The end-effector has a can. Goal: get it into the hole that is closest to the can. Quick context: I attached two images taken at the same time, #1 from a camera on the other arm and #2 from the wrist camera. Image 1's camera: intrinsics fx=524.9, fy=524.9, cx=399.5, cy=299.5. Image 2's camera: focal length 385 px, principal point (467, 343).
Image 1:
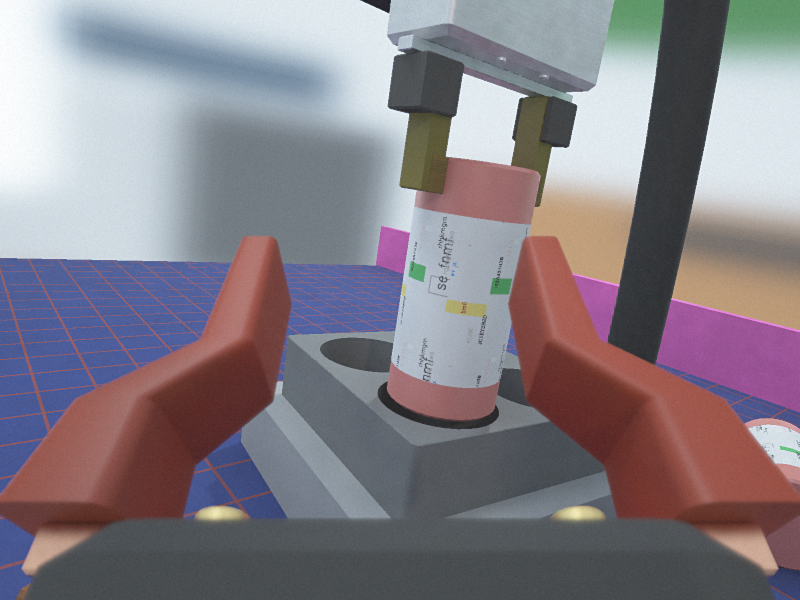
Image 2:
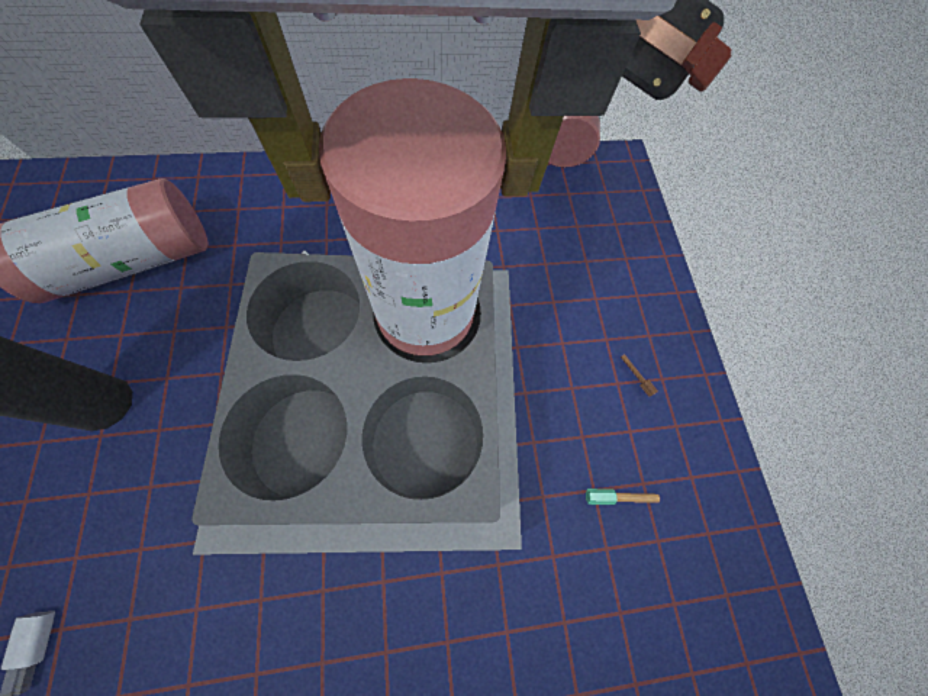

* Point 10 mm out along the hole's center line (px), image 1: (440, 384)
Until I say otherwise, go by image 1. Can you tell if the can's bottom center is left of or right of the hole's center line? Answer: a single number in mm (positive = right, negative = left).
+1.0
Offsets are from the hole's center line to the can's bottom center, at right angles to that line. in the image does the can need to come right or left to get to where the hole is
left
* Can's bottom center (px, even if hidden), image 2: (425, 311)
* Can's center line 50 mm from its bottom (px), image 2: (422, 272)
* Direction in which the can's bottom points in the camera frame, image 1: [-0.14, 0.97, 0.22]
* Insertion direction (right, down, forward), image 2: [-0.07, 0.35, 0.93]
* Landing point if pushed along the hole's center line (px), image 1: (439, 399)
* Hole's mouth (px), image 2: (427, 311)
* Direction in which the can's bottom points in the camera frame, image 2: [-0.07, 0.35, 0.93]
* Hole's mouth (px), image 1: (437, 400)
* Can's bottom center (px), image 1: (440, 397)
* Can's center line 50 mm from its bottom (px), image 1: (453, 318)
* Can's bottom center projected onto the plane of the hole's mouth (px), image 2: (425, 311)
